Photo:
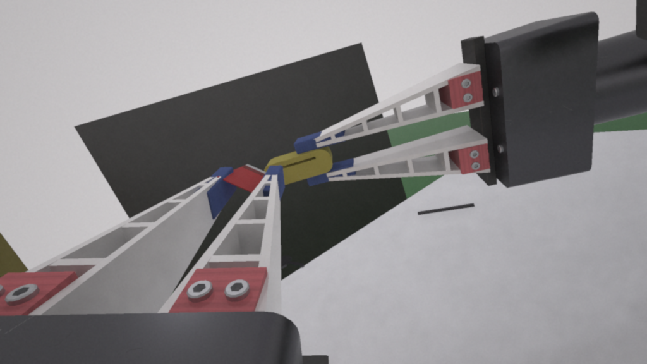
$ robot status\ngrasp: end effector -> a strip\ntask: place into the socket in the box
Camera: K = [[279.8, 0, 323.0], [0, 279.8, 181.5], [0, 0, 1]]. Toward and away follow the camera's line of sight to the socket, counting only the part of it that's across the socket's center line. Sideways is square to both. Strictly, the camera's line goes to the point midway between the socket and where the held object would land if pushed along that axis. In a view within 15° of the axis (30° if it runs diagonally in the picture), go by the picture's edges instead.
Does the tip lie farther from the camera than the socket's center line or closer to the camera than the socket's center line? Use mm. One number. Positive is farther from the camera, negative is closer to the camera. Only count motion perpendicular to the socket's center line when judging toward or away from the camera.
12.2
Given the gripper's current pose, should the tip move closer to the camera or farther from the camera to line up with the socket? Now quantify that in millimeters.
closer, 12.2 mm
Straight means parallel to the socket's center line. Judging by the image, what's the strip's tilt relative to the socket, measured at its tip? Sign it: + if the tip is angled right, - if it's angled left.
10°
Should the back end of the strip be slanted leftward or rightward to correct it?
It should be slanted rightward.
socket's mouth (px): [296, 163]
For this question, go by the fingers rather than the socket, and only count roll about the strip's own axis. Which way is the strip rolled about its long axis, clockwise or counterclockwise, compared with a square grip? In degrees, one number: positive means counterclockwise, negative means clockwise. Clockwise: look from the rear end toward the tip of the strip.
-25
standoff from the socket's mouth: 8.3 mm
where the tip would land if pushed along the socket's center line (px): [268, 168]
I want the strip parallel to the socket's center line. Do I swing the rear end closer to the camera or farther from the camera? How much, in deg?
farther, 6 deg
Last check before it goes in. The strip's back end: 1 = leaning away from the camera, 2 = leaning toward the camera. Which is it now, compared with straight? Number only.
2
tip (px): [265, 172]
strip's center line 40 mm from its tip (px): [241, 186]
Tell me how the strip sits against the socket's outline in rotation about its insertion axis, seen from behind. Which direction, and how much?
Clockwise, 39 degrees
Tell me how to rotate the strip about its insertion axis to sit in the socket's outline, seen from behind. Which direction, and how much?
Counterclockwise, 39 degrees
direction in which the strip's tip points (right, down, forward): [0.14, -0.22, 0.97]
